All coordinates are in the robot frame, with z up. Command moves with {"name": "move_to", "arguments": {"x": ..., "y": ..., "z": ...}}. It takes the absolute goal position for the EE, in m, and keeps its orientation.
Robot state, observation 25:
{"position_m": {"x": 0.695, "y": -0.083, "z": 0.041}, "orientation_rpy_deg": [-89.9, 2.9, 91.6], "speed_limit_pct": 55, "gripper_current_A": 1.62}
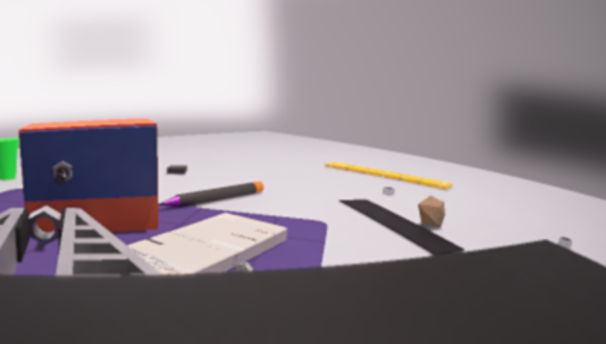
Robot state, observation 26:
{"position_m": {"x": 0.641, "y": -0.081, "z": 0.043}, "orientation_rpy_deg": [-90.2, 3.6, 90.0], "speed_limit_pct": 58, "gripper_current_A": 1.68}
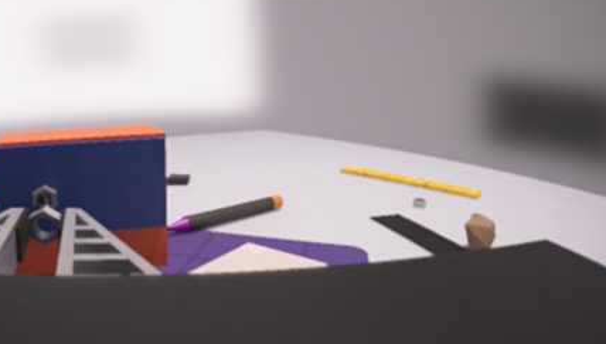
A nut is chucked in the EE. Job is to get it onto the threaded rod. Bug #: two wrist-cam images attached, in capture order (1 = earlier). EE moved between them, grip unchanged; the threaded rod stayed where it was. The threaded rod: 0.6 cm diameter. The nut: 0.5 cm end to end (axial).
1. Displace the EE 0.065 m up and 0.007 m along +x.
{"name": "move_to", "arguments": {"x": 0.648, "y": -0.081, "z": 0.108}}

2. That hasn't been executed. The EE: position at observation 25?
{"x": 0.695, "y": -0.083, "z": 0.041}
